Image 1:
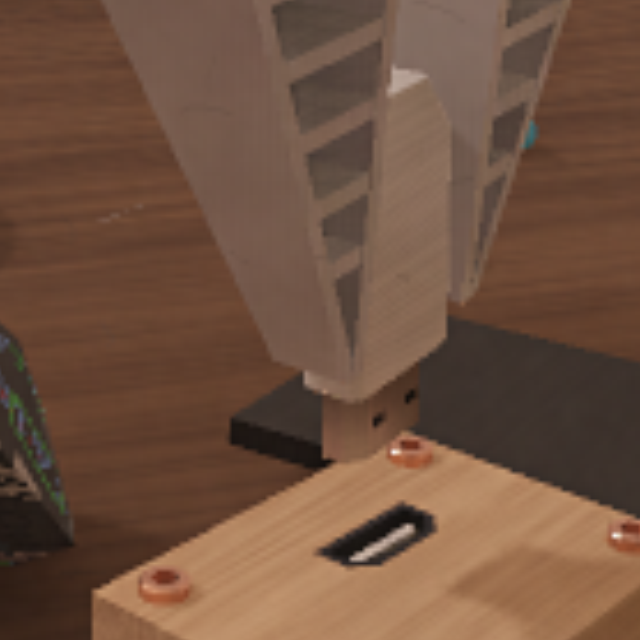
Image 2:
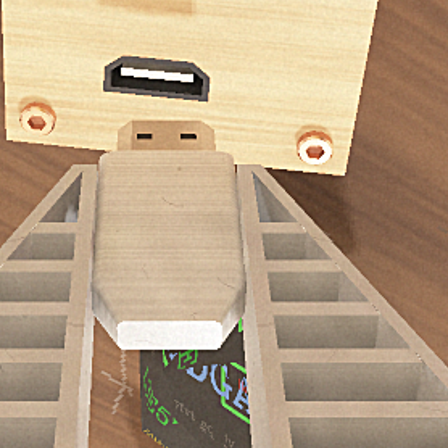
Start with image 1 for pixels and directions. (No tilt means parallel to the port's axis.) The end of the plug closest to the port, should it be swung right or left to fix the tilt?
It should be swung left.
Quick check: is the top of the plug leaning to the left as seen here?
Yes.
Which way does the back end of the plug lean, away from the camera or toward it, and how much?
Toward the camera, 5 degrees.
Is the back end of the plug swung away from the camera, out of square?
No
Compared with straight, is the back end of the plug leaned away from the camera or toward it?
Toward the camera
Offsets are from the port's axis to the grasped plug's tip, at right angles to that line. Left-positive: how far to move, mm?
-1.4 mm
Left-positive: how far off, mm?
1.4 mm
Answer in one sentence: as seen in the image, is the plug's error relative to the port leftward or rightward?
Its error is leftward.
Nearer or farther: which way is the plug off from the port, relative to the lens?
Nearer
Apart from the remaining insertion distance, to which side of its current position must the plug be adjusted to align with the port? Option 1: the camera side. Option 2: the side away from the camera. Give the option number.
2
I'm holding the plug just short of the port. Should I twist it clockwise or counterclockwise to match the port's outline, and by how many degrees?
Clockwise, 3 degrees.
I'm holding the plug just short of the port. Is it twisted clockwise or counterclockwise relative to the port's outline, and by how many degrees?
Counterclockwise, 3 degrees.
